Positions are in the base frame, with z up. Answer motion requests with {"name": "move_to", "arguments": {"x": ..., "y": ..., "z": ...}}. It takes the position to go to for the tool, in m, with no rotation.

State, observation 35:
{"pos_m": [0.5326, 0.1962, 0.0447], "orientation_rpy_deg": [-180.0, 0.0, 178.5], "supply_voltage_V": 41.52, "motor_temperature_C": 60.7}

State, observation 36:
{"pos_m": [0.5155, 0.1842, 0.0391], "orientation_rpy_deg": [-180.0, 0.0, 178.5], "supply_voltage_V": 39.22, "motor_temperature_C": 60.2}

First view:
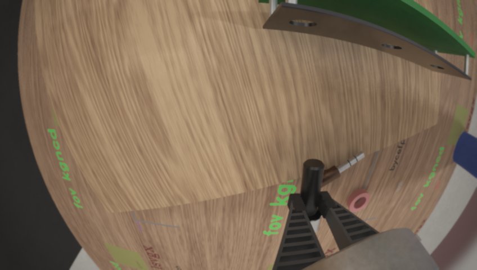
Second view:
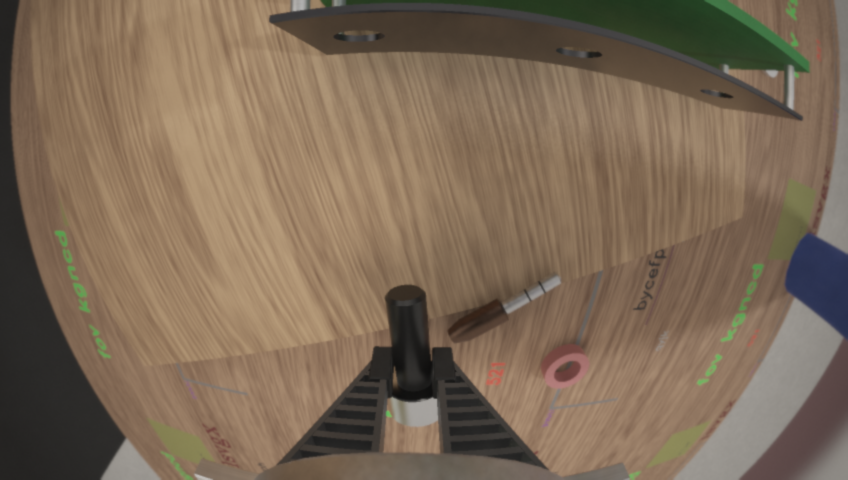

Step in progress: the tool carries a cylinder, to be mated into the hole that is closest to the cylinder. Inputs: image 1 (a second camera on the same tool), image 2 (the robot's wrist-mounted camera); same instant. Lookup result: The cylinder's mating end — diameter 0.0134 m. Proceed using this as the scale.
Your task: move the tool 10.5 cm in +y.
{"name": "move_to", "arguments": {"x": 0.5155, "y": 0.2892, "z": 0.0391}}
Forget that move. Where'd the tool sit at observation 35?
[0.5326, 0.1962, 0.0447]
